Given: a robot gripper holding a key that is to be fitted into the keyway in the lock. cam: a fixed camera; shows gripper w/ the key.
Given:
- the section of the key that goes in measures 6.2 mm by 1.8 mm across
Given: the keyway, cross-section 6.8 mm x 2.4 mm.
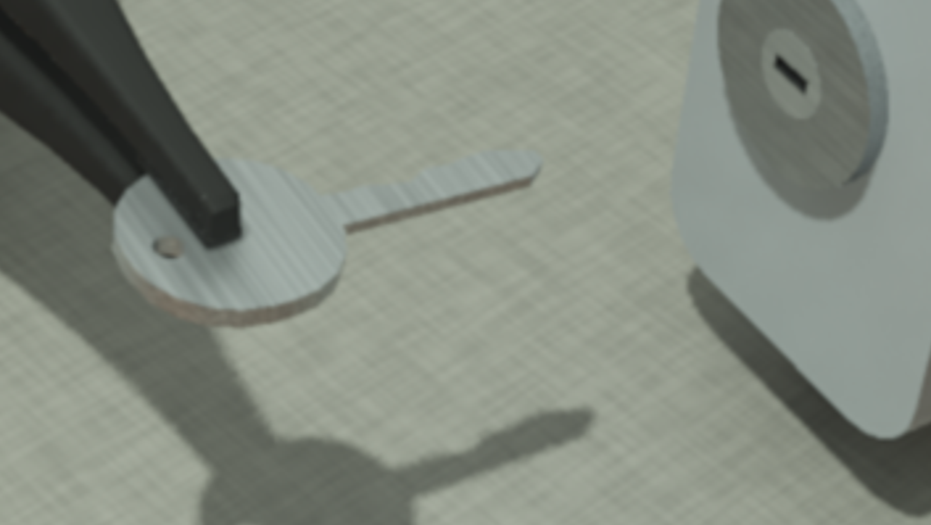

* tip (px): [538, 160]
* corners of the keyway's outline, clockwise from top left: [776, 52], [808, 81], [805, 96], [773, 67]
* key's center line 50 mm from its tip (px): [175, 254]
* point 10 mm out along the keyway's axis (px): [729, 96]
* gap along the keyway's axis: 39.2 mm
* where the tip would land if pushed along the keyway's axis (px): [787, 70]
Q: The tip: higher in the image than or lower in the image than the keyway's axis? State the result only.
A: higher
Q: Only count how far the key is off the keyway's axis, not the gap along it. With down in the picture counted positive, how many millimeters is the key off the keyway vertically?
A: -0.7 mm
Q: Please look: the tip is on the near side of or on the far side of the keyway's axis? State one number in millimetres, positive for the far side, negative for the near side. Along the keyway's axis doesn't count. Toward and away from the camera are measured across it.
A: 0.5
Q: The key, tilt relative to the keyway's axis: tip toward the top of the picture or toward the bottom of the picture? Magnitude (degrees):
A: down, 5 deg
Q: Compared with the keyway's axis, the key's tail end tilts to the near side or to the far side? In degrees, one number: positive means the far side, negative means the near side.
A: -2
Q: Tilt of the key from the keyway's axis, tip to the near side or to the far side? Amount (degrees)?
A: far side, 2 deg
